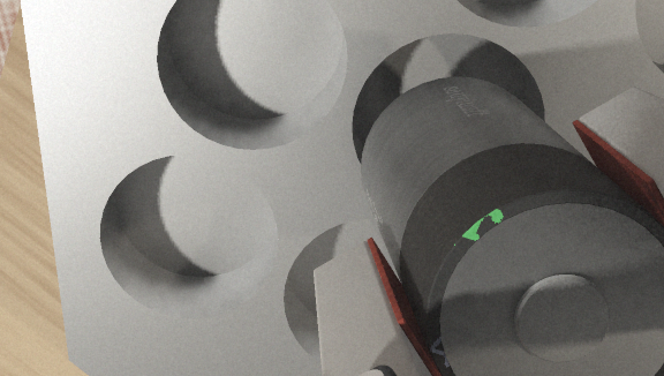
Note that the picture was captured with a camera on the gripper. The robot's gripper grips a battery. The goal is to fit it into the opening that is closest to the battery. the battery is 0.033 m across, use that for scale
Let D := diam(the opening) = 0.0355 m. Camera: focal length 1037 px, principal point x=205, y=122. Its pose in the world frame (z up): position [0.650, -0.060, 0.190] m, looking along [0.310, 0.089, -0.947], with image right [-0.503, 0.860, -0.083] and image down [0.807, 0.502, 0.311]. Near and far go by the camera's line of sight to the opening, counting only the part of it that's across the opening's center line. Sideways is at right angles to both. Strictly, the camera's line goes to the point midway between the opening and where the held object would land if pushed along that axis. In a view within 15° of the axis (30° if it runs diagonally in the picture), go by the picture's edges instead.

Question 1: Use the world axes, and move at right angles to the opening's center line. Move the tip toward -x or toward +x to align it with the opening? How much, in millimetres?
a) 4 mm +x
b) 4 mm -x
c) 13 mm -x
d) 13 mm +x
b
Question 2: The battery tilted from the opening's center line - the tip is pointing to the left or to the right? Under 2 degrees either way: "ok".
left
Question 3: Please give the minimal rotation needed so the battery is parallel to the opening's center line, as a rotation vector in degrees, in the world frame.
[2, 5, 0]
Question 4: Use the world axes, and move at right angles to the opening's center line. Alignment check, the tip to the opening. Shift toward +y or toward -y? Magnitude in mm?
-y, 2 mm
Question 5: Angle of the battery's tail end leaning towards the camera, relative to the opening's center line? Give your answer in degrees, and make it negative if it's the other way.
1
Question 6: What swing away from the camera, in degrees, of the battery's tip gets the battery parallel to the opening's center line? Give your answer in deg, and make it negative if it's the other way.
-1
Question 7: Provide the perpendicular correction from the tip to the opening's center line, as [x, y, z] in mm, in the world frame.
[-3.9, -2.2, 0.0]
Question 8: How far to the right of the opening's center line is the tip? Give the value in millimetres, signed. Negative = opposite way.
-2
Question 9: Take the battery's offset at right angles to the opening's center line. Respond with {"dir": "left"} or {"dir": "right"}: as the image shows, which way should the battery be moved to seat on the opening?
{"dir": "right"}
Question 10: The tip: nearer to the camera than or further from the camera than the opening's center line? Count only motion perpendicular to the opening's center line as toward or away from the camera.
further
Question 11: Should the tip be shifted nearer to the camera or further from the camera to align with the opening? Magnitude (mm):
nearer, 4 mm
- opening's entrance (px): x=447, y=126
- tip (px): x=452, y=165
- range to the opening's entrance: 19.9 cm
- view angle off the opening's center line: 20 degrees
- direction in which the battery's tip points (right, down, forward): [0.01, -0.27, 0.96]
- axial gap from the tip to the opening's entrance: 9 mm
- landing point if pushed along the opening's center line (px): x=445, y=149
